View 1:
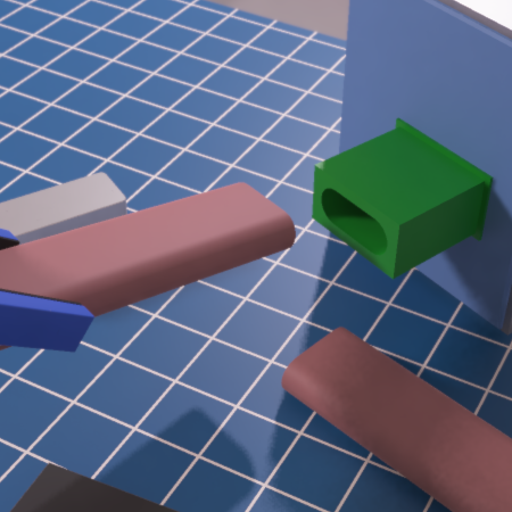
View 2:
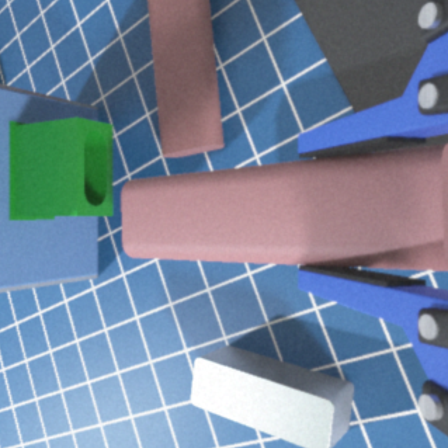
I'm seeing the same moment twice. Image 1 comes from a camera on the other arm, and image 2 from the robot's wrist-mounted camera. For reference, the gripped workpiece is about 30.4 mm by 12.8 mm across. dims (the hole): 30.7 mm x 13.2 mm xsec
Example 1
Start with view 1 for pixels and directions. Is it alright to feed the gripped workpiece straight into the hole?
No. Swing the gripped workpiece's rear end 6° down in the image and 9° away from the camera, pivoting on its tip. Move the gripped workpiece 13.9 mm down in the image and 14.7 mm toward the camera. Then push it straight in.
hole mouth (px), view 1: (353, 221)
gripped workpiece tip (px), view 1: (263, 215)
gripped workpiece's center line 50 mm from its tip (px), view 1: (128, 258)
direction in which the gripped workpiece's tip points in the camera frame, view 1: [0.70, -0.27, 0.67]
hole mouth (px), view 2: (95, 168)
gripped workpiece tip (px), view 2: (134, 218)
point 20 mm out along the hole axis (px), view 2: (133, 166)
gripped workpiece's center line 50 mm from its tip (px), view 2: (236, 214)
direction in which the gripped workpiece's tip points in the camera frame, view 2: [-0.71, 0.03, 0.70]
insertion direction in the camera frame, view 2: [-0.83, 0.00, 0.56]
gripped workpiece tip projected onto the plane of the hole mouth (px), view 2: (97, 218)
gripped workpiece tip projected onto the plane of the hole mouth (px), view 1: (311, 192)
